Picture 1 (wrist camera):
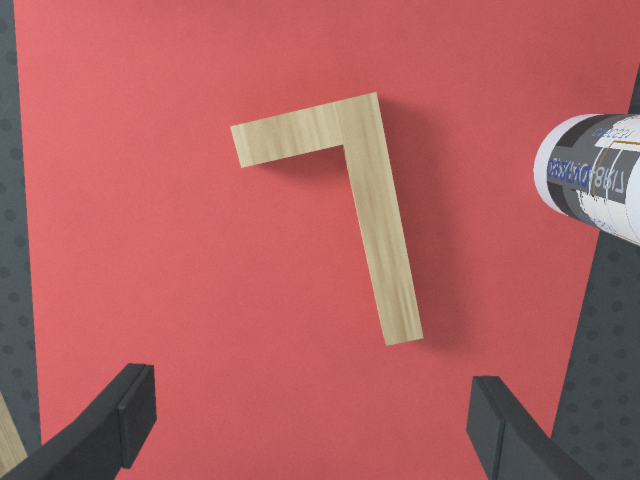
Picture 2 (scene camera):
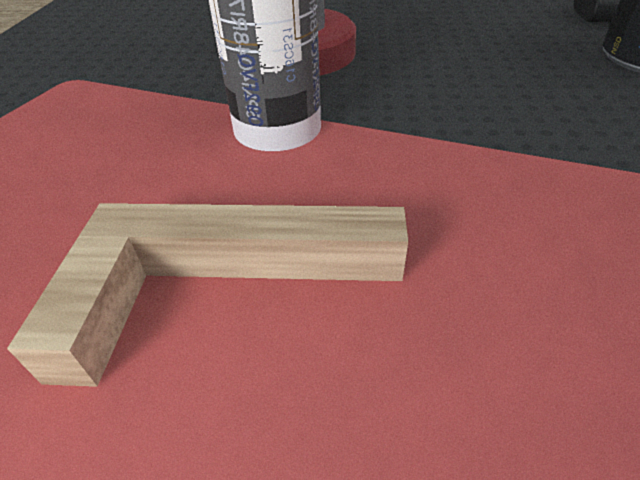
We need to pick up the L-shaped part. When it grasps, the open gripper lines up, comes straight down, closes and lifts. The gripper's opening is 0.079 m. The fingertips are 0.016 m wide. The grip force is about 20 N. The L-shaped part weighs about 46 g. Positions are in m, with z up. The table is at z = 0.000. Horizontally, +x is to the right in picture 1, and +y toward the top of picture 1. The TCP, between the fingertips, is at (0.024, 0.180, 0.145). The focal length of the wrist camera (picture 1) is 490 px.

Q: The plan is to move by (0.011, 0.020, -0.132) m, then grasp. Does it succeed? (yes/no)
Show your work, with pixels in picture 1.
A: Open fingertips: (261, 211) and (418, 217)
Their height above the table: 0.013 m
Way in: clear.
The fingers overlap it by 0.010 m from their tips.
Width at the pads: 0.020 m
Once gripped, the pads press on it head-on.
Weight: about 46 g
Center of mass: (354, 198), 0.014 m horizontally from the middle of where it's gripped
The pads can hold that.
Answer: yes

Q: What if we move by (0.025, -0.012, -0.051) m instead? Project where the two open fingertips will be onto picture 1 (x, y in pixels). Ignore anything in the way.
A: (274, 344) and (494, 352)

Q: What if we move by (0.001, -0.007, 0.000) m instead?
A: (160, 415) and (469, 425)
